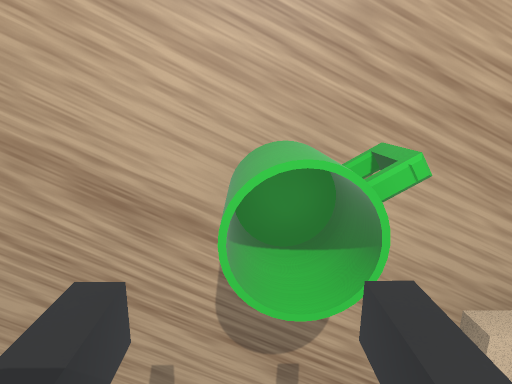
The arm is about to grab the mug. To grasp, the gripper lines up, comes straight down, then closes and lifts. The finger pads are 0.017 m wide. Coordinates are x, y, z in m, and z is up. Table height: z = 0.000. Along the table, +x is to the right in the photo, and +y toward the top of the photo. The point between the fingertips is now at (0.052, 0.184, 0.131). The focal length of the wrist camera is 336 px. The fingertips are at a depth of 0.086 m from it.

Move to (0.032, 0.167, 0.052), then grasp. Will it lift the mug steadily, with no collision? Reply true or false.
true
